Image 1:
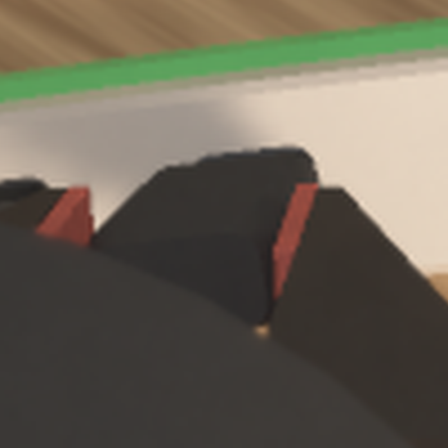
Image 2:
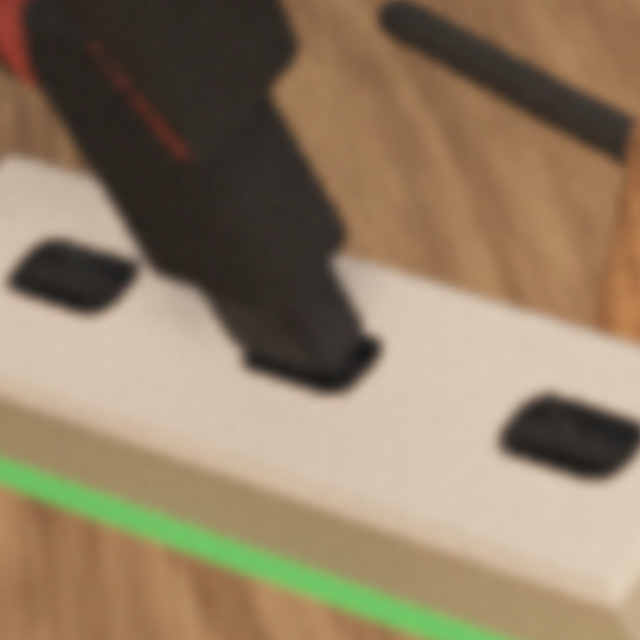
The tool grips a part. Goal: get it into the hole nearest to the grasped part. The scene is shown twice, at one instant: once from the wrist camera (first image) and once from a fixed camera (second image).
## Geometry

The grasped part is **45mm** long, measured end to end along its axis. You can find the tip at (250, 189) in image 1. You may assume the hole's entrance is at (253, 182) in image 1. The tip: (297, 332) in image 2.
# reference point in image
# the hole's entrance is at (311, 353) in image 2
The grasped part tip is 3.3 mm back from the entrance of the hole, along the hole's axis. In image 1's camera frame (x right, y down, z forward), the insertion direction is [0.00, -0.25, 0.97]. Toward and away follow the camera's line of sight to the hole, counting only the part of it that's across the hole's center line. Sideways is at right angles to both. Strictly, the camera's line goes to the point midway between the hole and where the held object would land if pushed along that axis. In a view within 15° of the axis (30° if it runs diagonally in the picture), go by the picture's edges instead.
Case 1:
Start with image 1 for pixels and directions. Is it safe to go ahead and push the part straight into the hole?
Yes. It's lined up and straight, so guide it straight in.

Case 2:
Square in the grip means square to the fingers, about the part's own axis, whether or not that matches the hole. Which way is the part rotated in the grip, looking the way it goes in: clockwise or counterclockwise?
counterclockwise
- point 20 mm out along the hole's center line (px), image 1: (227, 219)
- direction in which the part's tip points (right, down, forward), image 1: [0.00, -0.25, 0.97]
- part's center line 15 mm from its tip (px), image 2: (234, 226)
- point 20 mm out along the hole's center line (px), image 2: (228, 212)
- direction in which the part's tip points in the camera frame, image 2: [0.34, 0.74, 0.59]
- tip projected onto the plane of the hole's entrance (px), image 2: (310, 355)
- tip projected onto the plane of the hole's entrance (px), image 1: (254, 184)
